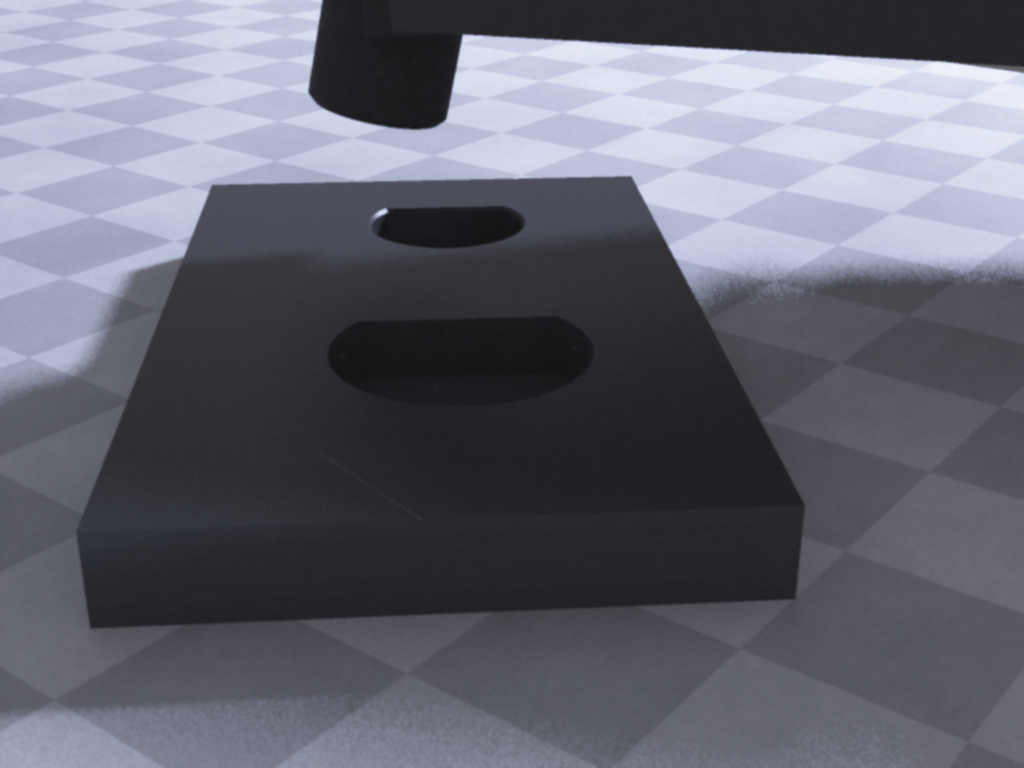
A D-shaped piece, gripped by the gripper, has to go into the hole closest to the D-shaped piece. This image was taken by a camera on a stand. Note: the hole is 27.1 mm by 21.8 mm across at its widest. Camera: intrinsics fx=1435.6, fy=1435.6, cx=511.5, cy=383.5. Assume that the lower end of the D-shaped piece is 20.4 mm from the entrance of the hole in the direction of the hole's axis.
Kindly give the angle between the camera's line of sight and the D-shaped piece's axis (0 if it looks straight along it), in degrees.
77

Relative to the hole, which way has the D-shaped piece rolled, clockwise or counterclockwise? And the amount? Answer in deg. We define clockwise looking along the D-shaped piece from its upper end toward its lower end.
0°

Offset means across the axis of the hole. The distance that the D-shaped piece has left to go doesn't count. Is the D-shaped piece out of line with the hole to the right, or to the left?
left

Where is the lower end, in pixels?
(376, 110)

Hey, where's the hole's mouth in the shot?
(447, 222)

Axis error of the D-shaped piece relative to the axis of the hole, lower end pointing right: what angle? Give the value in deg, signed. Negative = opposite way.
-12

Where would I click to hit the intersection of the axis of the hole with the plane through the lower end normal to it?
(444, 109)

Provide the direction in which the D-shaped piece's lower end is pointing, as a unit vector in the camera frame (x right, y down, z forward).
[-0.21, 0.90, 0.38]
